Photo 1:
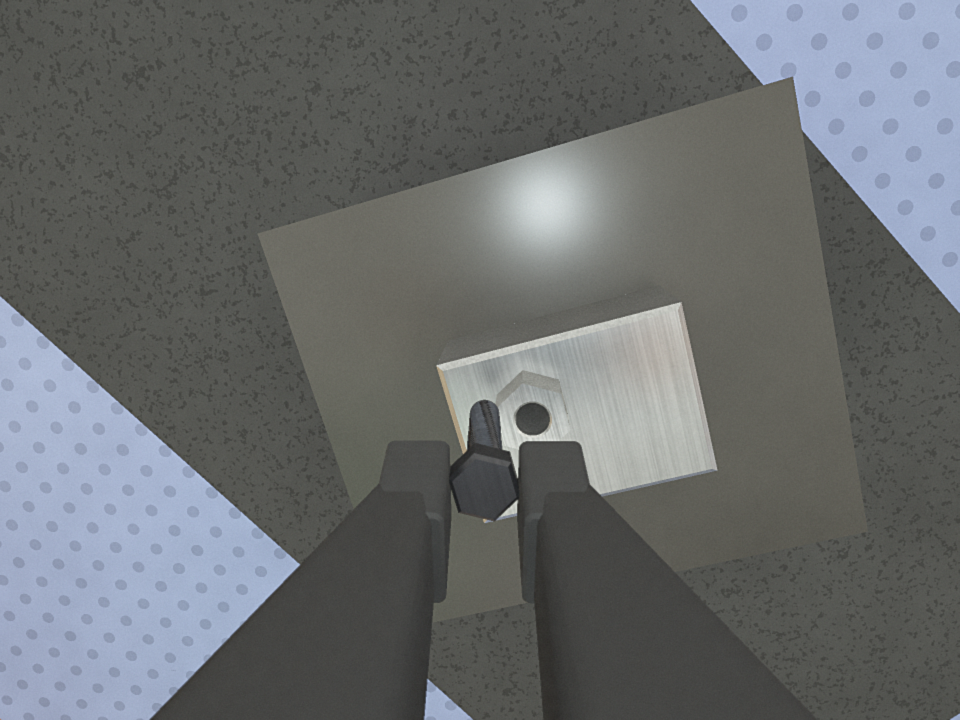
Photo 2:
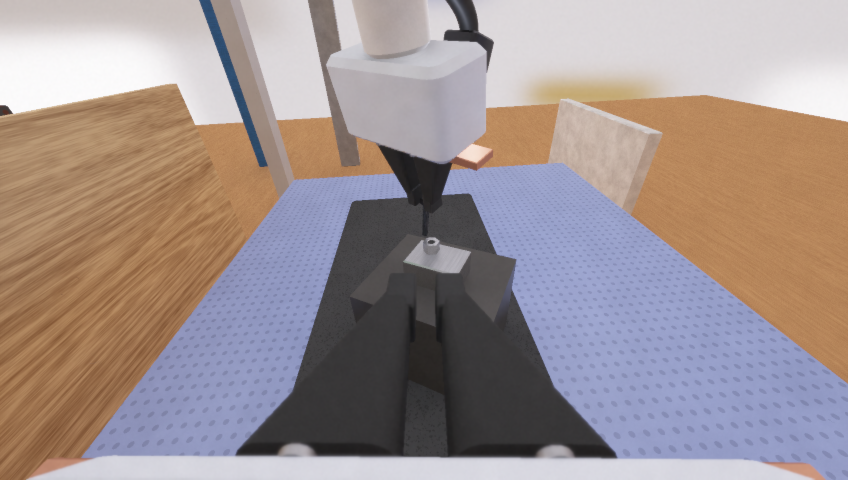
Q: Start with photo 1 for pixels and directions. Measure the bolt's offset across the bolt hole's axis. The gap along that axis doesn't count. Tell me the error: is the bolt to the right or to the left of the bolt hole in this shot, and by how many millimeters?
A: To the left, 10 millimeters
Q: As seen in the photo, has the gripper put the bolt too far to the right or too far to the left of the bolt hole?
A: It has put it too far to the left.
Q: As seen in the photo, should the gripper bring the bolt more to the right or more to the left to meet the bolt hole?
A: It should bring it more to the right.
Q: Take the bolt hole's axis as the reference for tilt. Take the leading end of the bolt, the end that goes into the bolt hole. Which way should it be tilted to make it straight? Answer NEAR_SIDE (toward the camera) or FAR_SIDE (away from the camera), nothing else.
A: NEAR_SIDE
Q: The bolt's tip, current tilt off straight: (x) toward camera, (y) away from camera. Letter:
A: y
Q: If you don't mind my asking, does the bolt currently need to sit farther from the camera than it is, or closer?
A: farther
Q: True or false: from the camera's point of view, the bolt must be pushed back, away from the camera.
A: True
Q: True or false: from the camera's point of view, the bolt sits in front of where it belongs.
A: True
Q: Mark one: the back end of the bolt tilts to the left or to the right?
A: right
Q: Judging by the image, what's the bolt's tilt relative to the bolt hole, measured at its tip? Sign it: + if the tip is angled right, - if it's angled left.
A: -3°
